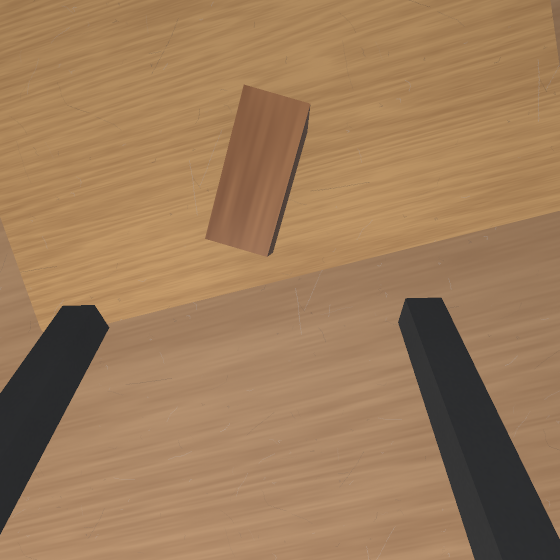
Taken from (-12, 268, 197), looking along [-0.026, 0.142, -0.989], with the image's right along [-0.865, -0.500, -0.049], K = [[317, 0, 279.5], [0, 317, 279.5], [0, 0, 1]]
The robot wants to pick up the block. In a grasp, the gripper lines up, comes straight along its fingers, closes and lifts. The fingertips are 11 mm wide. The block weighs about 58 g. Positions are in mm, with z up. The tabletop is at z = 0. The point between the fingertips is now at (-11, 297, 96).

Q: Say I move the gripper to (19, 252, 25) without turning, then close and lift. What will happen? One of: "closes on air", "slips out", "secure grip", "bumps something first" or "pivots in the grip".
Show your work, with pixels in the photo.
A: Open fingertips: (169, 183) and (354, 175)
Their height above the table: 25 mm
Way in: clear.
The fingers overlap it by 23 mm from their tips.
Width at the pads: 38 mm
Once gripped, the pads press on it head-on.
Weight: about 58 g
Center of mass: (260, 181)
The pads can hold that.
Answer: secure grip
